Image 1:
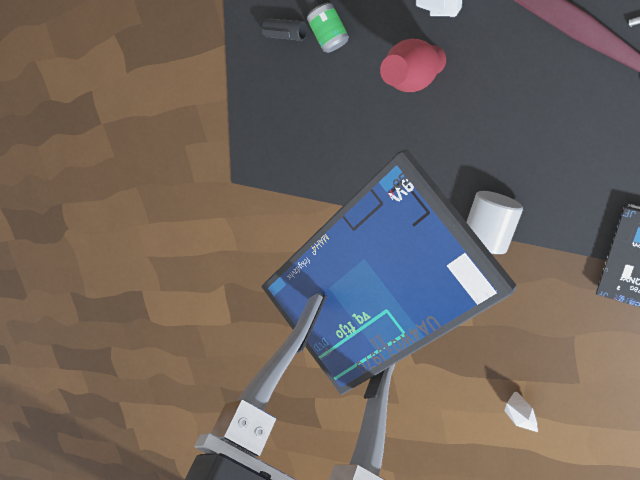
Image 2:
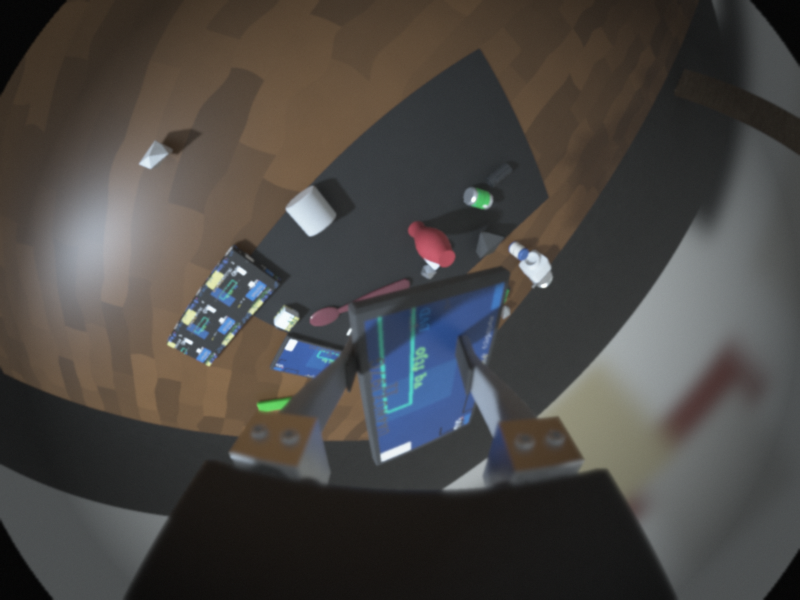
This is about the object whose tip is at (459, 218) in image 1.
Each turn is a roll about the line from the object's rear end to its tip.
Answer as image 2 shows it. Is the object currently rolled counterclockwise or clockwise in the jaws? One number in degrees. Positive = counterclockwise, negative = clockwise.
28
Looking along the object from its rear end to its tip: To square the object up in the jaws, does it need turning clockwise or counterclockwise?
Clockwise
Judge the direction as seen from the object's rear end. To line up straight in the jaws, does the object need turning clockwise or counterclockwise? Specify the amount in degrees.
Clockwise, 28°
